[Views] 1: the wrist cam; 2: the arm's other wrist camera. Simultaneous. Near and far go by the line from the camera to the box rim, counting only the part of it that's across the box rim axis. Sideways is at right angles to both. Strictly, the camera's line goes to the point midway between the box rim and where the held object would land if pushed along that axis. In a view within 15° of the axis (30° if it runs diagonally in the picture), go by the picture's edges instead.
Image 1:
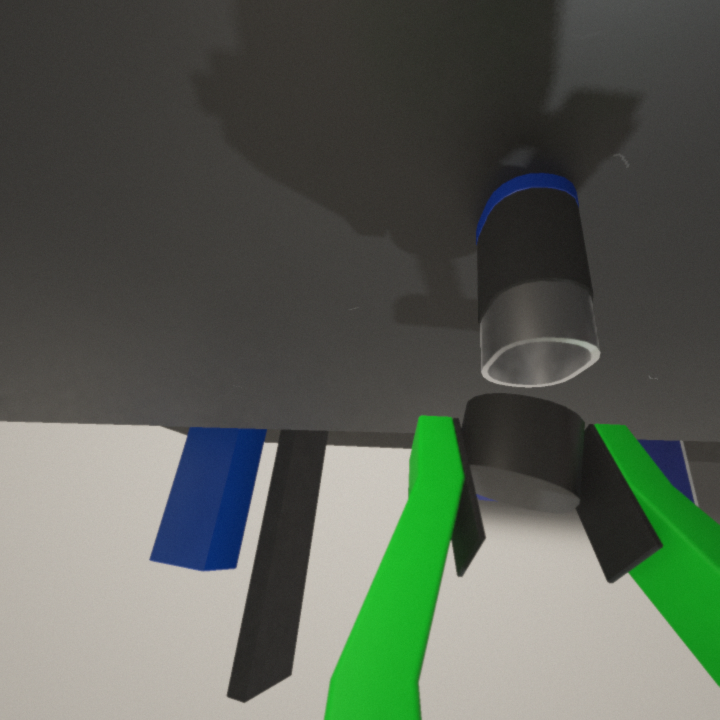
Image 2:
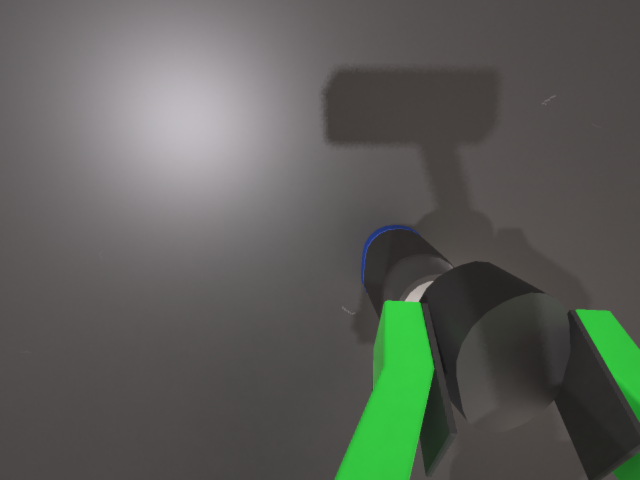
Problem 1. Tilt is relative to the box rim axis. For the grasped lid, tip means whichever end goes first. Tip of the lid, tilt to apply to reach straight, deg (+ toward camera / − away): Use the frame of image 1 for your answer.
7°

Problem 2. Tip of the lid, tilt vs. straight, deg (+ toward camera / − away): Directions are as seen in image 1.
-7°

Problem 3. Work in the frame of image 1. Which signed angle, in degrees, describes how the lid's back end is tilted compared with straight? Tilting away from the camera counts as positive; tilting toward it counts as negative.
-7°

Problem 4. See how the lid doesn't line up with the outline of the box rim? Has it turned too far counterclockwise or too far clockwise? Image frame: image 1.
counterclockwise

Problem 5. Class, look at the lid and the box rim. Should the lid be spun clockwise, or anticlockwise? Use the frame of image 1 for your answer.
clockwise

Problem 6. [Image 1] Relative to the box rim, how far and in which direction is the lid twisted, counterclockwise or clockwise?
It's twisted 20° counterclockwise.

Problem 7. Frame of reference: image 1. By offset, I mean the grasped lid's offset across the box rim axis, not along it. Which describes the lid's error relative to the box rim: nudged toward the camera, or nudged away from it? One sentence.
It's nudged away from the camera.

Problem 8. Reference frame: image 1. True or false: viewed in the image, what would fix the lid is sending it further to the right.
True

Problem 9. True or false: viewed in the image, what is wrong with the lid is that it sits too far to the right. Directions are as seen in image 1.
False

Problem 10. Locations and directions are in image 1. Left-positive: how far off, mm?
5.3 mm

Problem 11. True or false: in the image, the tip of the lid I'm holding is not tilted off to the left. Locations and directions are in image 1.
True

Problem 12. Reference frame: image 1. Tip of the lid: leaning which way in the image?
Right

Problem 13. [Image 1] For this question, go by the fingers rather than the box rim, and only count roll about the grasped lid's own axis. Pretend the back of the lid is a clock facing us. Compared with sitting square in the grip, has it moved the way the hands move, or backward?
It has moved backward, 19°.
